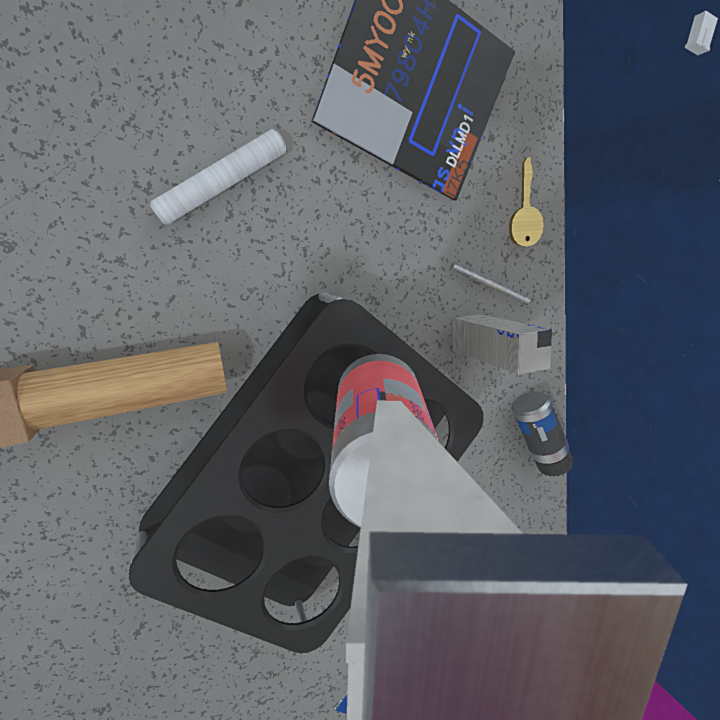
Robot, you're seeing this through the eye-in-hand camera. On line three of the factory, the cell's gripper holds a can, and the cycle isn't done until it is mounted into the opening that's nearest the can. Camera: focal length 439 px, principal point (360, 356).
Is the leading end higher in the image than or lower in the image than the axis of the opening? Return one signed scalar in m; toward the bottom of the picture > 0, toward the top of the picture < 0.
-0.0022
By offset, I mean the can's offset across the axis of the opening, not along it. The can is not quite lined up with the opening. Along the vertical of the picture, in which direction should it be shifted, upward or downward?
Downward
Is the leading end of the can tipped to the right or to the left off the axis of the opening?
right
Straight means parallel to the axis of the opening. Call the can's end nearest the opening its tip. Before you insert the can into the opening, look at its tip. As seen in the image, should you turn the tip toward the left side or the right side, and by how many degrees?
The left side, 19 degrees
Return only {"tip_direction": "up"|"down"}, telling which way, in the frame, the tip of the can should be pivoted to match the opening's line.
{"tip_direction": "down"}
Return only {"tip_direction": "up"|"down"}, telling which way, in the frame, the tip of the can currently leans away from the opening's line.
{"tip_direction": "up"}
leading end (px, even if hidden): (378, 390)
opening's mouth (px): (348, 387)
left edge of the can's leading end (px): (342, 389)
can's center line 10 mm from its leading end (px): (379, 398)
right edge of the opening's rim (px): (386, 383)
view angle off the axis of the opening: 24°
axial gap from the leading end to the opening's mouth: 0.0170 m
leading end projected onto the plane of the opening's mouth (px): (366, 382)
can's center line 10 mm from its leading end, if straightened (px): (385, 396)
